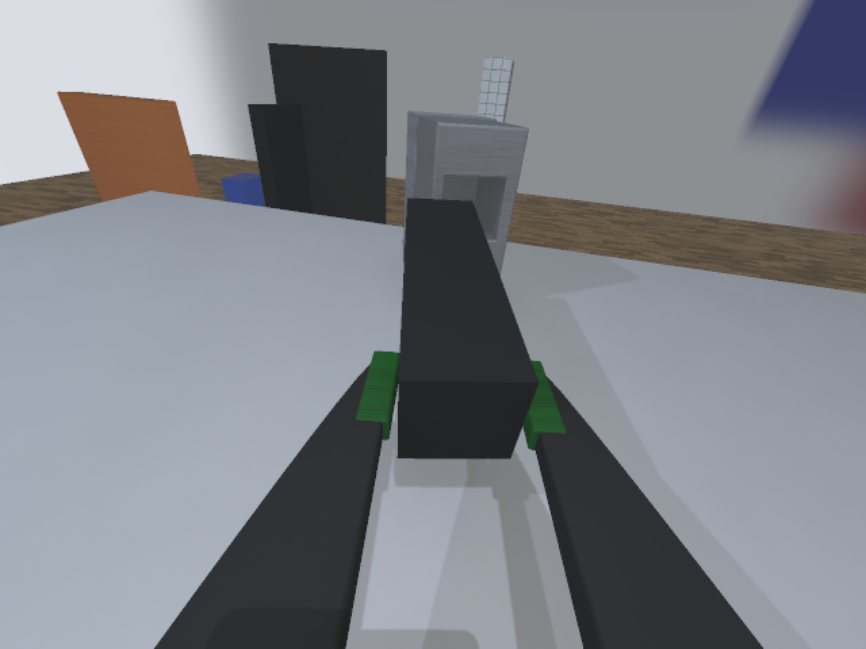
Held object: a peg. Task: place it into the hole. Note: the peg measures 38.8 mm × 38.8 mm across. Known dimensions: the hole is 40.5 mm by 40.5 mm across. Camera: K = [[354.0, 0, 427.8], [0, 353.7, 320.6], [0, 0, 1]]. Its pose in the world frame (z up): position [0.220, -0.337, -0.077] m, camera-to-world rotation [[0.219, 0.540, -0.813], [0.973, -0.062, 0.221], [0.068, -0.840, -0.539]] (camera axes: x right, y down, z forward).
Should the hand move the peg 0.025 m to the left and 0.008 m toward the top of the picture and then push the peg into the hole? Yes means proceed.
No. That move goes the wrong way. Swing the peg's tail end 10.9° to the right and 4.7° toward the top of the picture, pivoting on its tip. Shift the peg 0.025 m to the right and 0.008 m toward the top of the picture. Then guide it straight in.
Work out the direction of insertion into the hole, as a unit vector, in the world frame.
[-1.00, 0.00, 0.00]
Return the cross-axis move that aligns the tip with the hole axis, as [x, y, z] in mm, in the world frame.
[0.0, 24.2, 10.2]
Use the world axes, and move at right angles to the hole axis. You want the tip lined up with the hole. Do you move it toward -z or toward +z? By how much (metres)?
+z, 0.010 m
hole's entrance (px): [472, 210]
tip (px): [437, 230]
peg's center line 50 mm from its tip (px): [442, 271]
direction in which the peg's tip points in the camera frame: [-0.03, -0.62, 0.78]
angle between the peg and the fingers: 7.1°
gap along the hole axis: 0.008 m
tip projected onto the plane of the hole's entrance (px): [434, 226]
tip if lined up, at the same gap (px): [476, 214]
